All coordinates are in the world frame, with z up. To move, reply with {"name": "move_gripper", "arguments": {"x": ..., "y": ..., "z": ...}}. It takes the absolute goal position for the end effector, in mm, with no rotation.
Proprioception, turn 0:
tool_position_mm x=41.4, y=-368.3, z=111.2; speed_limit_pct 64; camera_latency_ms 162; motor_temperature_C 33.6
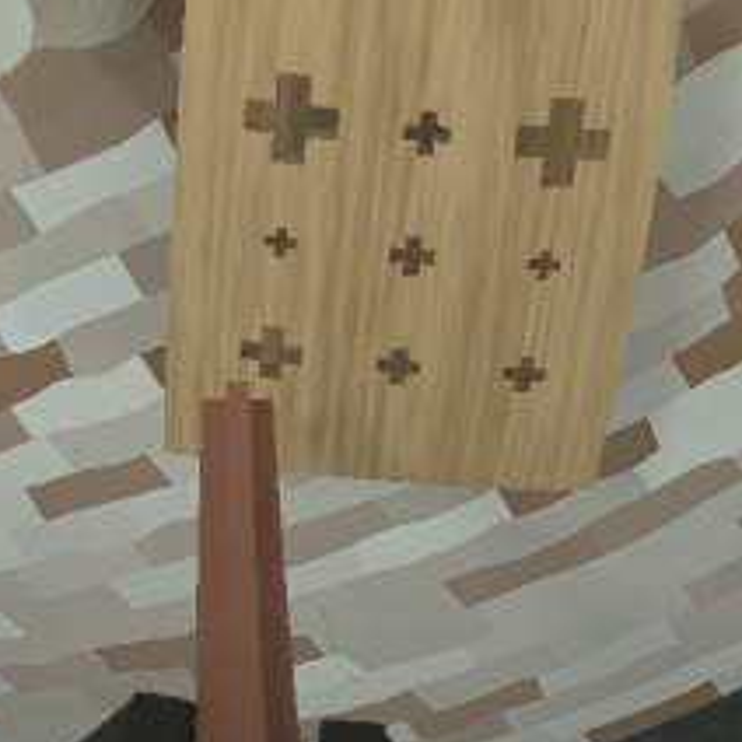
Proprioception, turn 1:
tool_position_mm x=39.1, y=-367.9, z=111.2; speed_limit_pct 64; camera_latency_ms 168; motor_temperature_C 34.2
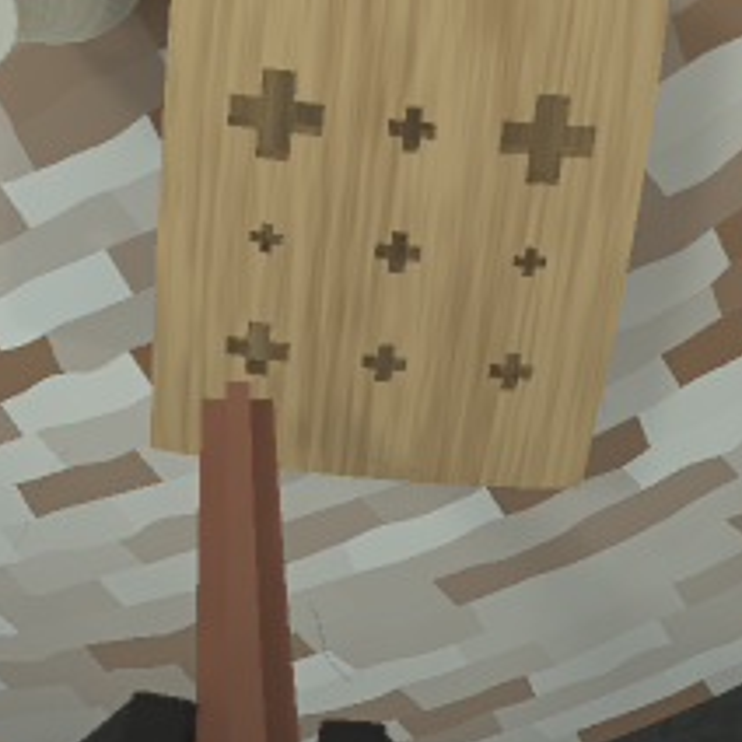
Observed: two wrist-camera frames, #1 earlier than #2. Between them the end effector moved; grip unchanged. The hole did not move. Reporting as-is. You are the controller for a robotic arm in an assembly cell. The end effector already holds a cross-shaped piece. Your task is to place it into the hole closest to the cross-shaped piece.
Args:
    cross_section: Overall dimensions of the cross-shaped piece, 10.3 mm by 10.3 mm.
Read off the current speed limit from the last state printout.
64%
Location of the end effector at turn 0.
x=41.4, y=-368.3, z=111.2
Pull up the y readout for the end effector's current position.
-367.9
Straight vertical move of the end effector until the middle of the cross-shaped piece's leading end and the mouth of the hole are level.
{"name": "move_gripper", "arguments": {"x": 39.1, "y": -367.9, "z": 89.7}}
